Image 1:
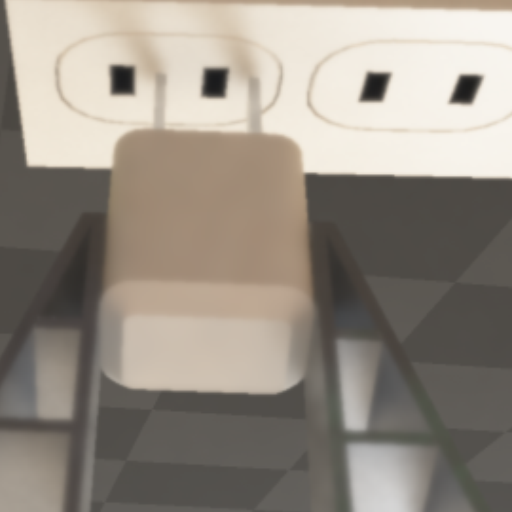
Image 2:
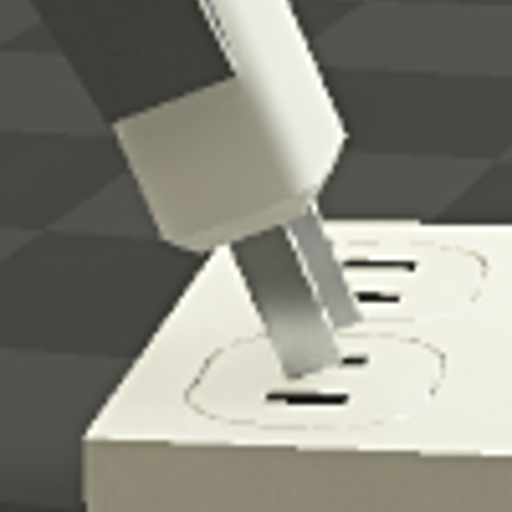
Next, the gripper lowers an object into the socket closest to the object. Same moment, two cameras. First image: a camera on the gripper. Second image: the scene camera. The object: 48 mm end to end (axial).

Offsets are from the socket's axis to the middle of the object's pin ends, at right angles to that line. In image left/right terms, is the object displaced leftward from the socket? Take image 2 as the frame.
No
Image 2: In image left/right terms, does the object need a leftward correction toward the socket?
Yes
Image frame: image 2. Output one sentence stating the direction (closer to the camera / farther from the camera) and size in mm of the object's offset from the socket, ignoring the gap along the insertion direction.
The object is 5.2 mm farther from the camera.
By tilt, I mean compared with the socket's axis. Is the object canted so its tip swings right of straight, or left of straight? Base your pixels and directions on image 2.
Right
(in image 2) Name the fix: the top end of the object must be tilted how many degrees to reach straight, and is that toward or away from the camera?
3 degrees toward the camera
